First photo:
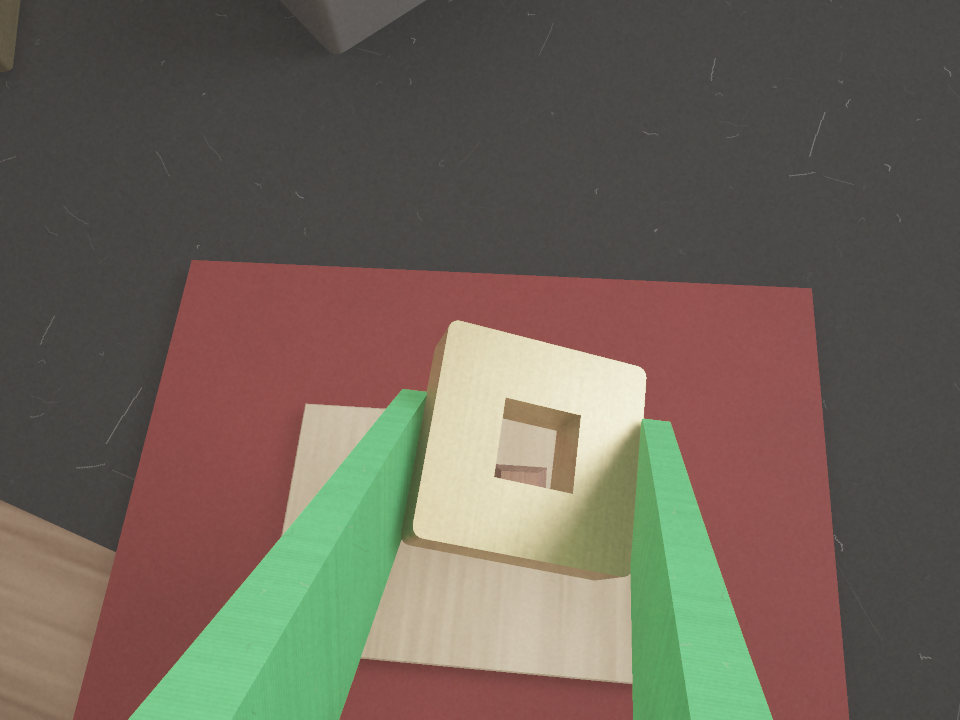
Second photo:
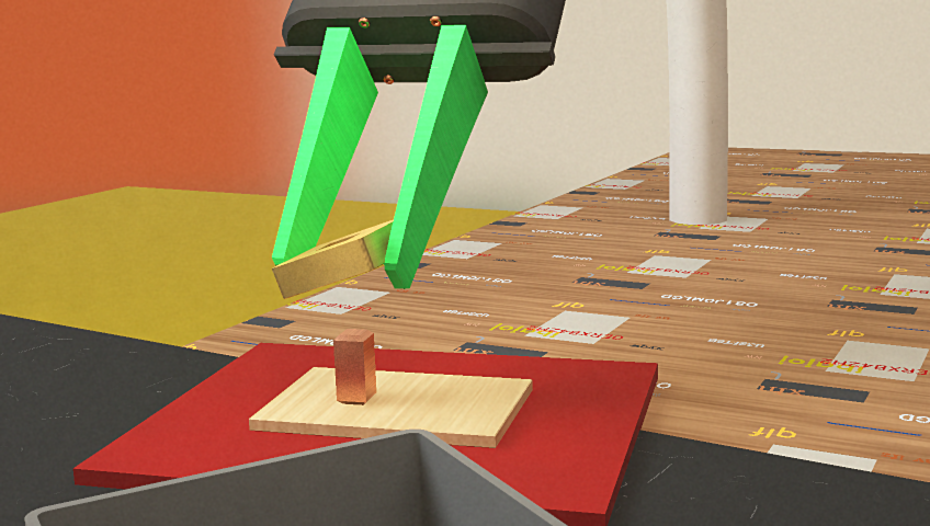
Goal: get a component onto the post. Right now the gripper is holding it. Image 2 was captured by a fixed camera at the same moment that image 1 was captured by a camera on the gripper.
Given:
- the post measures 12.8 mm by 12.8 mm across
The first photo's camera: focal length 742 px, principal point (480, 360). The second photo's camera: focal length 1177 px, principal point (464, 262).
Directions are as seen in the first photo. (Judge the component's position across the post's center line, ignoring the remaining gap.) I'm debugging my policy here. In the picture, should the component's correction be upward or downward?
Downward
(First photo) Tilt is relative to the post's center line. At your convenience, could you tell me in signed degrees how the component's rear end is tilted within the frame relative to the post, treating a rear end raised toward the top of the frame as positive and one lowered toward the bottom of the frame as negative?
-2°
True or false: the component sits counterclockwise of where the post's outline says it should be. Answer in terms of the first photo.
False.
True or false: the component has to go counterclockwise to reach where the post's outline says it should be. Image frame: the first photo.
True.
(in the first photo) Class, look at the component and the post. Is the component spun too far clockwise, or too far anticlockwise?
clockwise
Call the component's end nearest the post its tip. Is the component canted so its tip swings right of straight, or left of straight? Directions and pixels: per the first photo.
Left
